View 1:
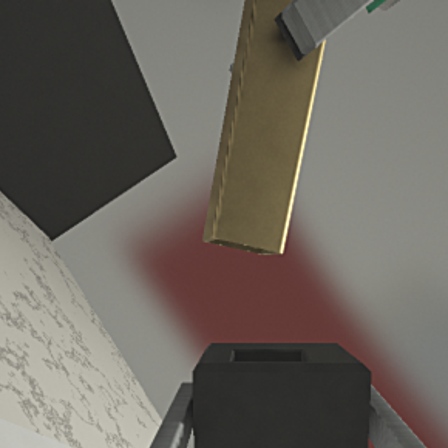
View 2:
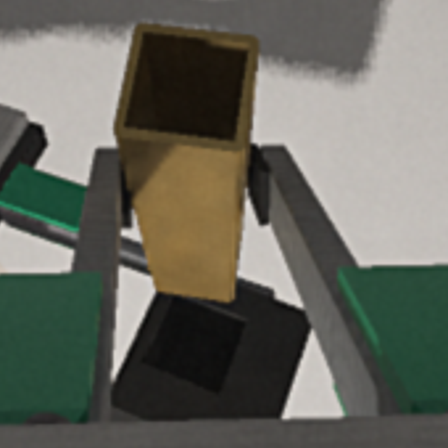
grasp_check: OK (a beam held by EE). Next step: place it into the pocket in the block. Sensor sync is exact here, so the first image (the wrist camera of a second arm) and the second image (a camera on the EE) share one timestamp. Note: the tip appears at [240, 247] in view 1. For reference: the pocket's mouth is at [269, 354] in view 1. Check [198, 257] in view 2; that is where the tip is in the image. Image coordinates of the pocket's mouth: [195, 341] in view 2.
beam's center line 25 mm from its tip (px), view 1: [257, 156]
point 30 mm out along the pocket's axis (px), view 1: [270, 253]
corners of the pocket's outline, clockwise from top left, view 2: [174, 292], [246, 321], [218, 393], [143, 361]
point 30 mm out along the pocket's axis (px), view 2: [198, 293]
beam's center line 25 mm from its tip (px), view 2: [196, 224]
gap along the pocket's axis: 31.6 mm
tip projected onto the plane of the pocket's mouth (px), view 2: [195, 309]
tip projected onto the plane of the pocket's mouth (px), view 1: [241, 356]

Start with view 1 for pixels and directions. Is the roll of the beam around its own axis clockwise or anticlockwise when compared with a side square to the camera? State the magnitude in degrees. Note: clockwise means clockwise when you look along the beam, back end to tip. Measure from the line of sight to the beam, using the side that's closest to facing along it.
anticlockwise, 11°

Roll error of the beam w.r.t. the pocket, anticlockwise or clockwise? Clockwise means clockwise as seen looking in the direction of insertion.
anticlockwise

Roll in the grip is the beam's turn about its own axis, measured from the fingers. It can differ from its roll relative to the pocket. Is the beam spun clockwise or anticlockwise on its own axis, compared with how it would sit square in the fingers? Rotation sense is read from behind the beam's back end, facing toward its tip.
clockwise

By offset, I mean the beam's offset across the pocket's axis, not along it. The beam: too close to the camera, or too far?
Too close

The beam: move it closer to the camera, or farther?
Farther

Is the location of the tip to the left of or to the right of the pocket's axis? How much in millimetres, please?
left, 8.5 mm

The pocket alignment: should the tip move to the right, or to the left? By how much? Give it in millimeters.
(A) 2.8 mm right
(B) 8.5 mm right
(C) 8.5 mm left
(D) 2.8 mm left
B

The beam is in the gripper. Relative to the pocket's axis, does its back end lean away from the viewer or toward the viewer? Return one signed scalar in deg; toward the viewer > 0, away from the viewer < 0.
-2

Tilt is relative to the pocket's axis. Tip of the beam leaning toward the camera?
Yes

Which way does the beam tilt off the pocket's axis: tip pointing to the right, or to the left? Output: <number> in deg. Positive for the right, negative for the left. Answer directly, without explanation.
-11

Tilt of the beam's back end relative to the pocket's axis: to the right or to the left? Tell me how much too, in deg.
right, 11°

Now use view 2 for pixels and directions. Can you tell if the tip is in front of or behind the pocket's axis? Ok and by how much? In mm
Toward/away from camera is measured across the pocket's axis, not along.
behind, 9.1 mm

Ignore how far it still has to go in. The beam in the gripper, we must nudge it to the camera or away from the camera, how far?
To the camera, 9.1 mm.
